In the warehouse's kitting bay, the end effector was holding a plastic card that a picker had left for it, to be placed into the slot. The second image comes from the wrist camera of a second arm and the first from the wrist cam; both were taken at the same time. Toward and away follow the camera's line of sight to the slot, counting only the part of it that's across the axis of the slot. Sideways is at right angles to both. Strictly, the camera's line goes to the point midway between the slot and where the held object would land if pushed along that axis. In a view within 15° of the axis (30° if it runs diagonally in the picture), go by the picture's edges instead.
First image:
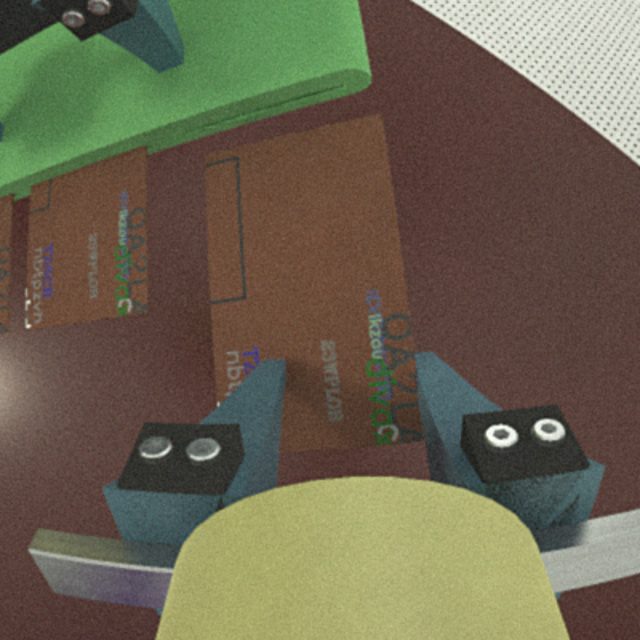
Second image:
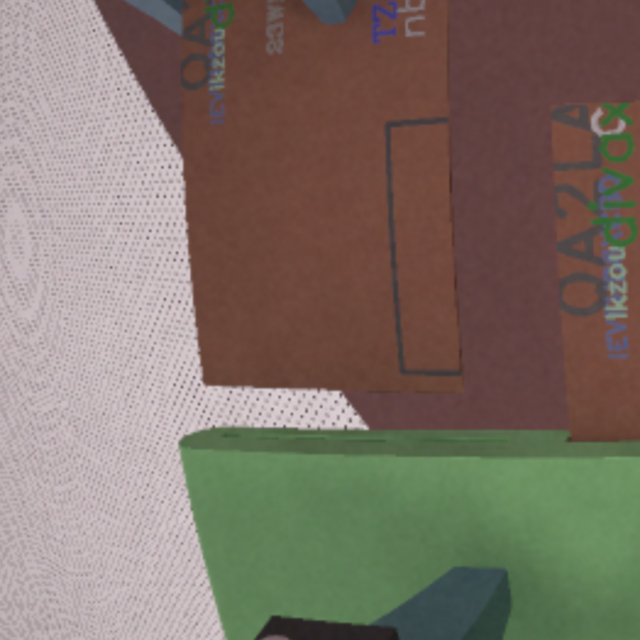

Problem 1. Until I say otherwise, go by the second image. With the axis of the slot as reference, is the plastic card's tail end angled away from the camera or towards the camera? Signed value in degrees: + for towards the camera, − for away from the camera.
0

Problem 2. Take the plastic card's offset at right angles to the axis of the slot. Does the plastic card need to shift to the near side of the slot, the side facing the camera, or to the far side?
near

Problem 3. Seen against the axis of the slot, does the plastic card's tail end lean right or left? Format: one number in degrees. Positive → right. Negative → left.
1

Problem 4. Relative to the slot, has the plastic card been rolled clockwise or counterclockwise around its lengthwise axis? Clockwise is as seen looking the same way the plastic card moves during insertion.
Clockwise

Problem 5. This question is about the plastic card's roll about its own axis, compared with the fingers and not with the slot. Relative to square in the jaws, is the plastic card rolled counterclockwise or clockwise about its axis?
Counterclockwise

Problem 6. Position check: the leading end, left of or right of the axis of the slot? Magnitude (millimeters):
4.2 mm left

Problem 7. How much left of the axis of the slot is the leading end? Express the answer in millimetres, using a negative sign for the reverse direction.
4.2

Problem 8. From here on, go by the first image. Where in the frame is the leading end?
(289, 134)

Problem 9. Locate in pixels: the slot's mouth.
(253, 112)

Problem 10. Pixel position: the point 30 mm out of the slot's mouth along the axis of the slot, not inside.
(260, 212)

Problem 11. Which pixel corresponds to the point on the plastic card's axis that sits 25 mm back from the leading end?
(295, 218)

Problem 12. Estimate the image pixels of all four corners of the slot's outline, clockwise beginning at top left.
(175, 136), (339, 86), (341, 88), (177, 137)

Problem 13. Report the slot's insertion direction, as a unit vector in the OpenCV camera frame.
[-0.12, -0.95, 0.29]

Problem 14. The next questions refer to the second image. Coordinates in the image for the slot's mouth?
(354, 438)

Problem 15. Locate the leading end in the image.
(323, 389)

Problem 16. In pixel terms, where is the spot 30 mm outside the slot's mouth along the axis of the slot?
(333, 259)

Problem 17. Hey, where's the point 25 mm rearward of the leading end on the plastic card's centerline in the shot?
(309, 246)

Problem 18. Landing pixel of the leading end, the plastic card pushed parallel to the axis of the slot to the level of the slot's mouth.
(328, 426)

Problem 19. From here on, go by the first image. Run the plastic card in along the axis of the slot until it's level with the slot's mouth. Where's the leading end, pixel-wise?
(287, 113)

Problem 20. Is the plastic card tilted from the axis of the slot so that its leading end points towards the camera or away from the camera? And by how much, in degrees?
0 deg
